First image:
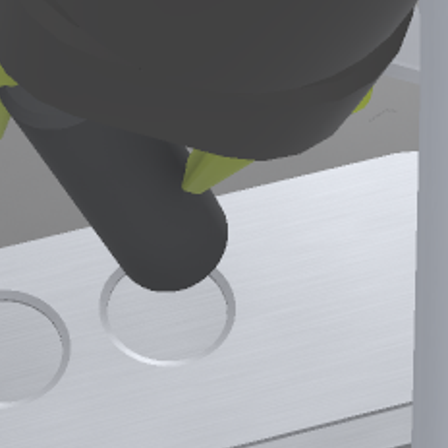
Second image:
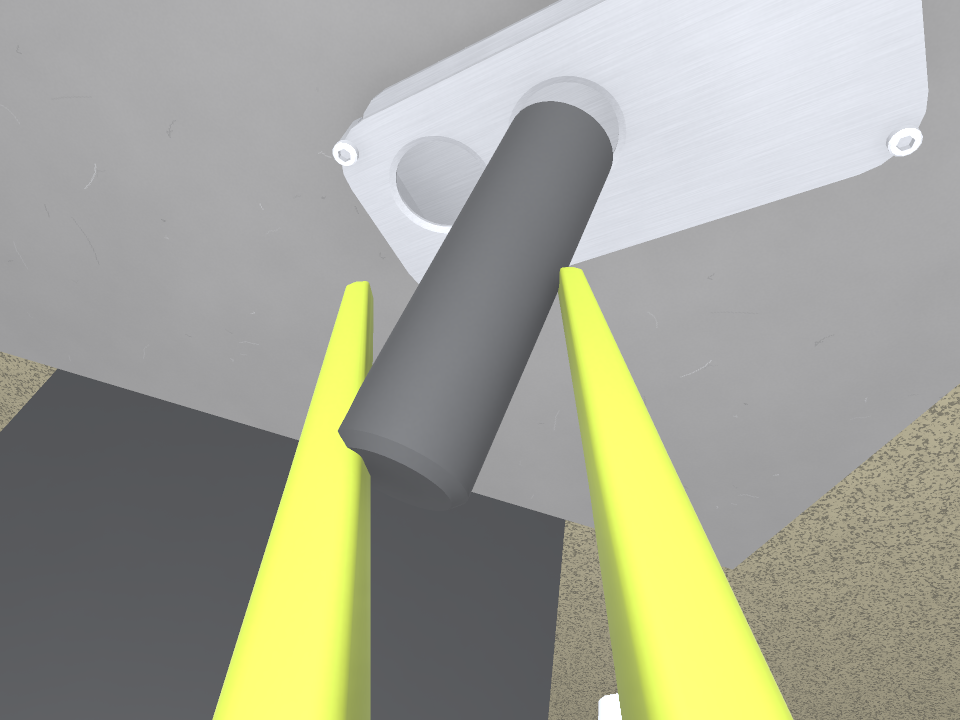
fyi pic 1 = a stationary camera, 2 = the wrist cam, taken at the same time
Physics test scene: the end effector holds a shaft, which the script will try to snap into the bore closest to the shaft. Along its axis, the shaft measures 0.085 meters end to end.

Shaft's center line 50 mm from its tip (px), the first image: [109, 143]
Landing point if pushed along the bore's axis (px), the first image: [172, 284]
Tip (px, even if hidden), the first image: [173, 241]

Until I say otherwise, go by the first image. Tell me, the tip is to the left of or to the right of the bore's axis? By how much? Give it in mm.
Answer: Right, 0.8 mm

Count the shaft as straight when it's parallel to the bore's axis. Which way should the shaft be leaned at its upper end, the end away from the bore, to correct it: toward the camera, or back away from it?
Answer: Back away from it

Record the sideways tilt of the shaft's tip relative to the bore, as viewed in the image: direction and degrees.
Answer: Right, 15°
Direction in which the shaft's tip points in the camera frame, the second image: [0.38, -0.80, 0.47]
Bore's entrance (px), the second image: [565, 136]
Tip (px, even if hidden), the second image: [562, 144]

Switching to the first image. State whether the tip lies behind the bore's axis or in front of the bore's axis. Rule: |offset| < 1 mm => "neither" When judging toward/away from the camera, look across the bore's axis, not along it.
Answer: Behind

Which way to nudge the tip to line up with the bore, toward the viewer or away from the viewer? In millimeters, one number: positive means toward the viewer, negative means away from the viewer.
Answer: 5.8
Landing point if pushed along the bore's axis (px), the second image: [567, 113]
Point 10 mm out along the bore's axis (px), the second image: [562, 155]
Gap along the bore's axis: 16.5 mm
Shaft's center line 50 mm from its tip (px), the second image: [477, 314]
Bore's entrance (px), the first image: [167, 307]
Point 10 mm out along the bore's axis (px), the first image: [168, 281]
